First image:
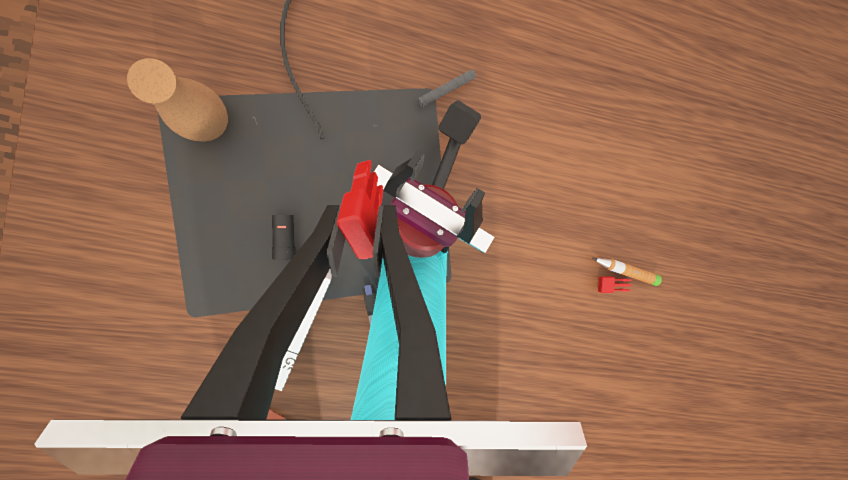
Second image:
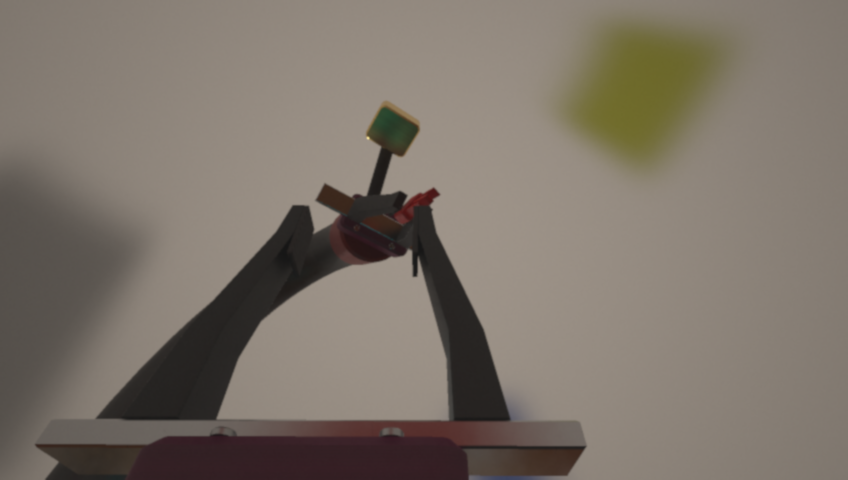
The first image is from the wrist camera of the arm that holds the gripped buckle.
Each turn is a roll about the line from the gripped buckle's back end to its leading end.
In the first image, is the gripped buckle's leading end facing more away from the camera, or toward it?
away
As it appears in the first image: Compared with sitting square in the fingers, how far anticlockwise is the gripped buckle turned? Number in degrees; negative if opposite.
19
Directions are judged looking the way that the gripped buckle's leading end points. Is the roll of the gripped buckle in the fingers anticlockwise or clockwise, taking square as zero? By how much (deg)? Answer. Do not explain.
anticlockwise, 19°
